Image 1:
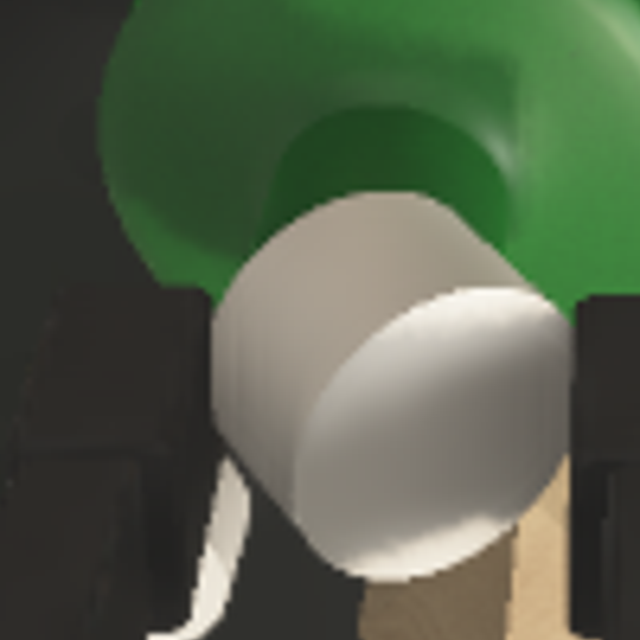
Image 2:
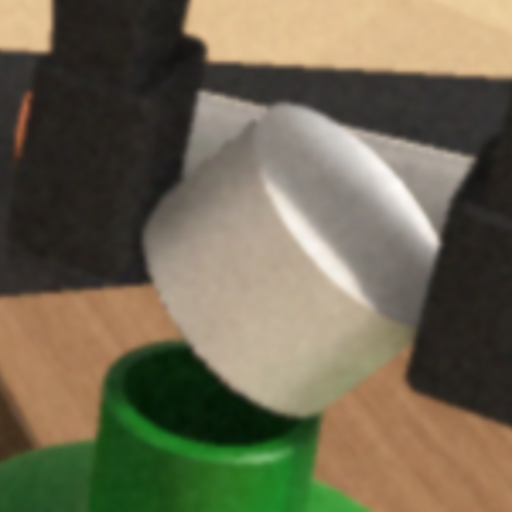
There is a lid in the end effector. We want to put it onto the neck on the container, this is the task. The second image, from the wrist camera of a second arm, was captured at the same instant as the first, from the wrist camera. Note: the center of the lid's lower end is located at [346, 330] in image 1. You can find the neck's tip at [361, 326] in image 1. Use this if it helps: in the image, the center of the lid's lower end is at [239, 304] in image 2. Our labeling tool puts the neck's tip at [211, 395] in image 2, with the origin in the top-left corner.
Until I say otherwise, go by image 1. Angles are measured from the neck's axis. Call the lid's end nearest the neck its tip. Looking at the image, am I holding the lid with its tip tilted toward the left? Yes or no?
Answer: Yes
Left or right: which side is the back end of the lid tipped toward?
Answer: Right
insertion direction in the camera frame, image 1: [0.06, -0.50, 0.86]
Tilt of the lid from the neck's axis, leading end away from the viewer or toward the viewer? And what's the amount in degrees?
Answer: away, 12 deg
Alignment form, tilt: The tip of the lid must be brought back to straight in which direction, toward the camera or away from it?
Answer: The tip must be brought back 12° toward the camera.
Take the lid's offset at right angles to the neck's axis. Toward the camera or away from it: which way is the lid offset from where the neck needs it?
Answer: Toward
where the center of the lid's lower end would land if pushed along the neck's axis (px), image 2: [230, 369]
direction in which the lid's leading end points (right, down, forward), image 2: [-0.59, 0.63, 0.49]
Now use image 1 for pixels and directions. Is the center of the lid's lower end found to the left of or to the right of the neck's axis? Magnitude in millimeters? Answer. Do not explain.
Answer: left, 0.9 mm
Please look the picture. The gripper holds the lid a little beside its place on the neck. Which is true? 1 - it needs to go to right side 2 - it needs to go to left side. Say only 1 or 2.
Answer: 1
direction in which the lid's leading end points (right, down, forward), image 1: [-0.55, -0.40, 0.73]
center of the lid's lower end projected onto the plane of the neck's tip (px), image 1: [360, 273]
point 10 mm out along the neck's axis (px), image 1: [337, 420]
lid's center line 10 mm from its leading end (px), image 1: [420, 409]
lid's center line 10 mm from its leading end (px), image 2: [325, 235]
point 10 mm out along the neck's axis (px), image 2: [226, 286]
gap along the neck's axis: 6.2 mm
